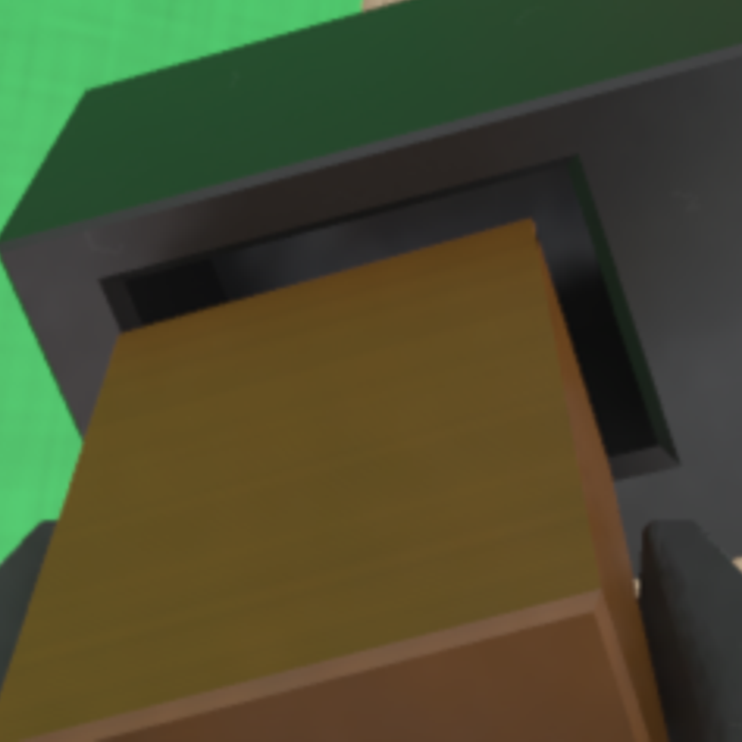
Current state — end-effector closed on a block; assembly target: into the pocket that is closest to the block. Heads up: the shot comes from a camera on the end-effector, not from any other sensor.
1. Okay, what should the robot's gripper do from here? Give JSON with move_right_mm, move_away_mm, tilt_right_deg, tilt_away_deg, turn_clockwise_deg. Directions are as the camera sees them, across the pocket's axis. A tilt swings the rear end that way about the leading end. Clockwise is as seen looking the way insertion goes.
{"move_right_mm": 1.6, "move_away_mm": -0.3, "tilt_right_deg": -4, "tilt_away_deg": 6, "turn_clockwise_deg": -1}
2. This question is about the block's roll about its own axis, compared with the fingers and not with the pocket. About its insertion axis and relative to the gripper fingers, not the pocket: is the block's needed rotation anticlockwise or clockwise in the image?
clockwise
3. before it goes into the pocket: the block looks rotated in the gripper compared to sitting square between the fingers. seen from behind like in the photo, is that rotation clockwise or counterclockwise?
counterclockwise
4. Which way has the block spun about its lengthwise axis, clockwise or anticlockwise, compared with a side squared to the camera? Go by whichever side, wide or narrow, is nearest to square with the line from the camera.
anticlockwise
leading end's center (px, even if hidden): [366, 399]
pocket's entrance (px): [390, 373]
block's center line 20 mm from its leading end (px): [362, 541]
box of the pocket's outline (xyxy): [119, 173, 660, 552]
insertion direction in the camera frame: [0.09, -0.35, 0.93]
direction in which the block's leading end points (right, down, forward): [0.02, -0.26, 0.96]
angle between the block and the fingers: 6 degrees
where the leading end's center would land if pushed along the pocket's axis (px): [370, 373]
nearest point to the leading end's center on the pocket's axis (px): [386, 399]
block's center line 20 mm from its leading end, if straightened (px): [339, 562]
